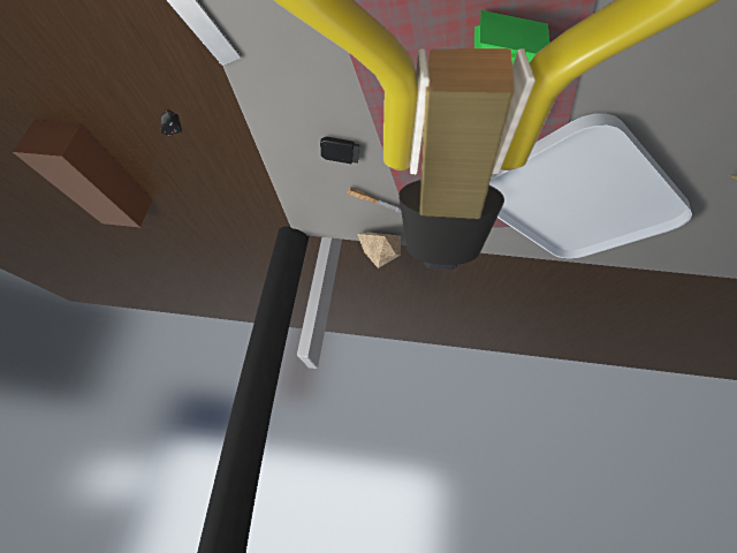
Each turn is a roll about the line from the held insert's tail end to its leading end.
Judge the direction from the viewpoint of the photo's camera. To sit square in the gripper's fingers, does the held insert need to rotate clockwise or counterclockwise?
counterclockwise
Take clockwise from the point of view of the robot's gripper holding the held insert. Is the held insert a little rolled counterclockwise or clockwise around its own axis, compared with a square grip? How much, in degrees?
7.7 deg clockwise
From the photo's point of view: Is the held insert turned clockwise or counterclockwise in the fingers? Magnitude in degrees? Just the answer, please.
7.7 deg clockwise
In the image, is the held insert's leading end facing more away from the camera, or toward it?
away
